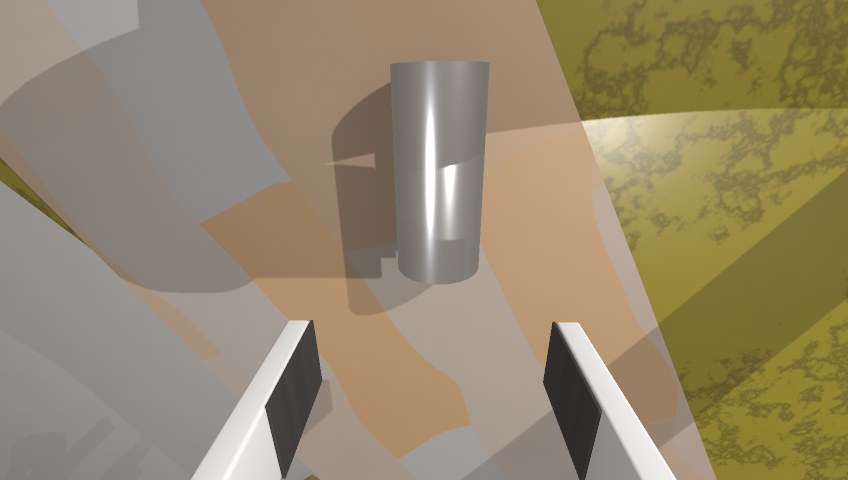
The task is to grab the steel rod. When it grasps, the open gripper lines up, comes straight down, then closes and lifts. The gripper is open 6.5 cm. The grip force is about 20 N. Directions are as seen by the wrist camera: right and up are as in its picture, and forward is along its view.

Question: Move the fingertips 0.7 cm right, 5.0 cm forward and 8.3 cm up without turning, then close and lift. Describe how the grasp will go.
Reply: It's held firmly, and lifts cleanly.

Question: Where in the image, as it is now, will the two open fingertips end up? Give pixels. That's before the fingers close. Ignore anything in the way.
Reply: (368, 120) and (522, 119)
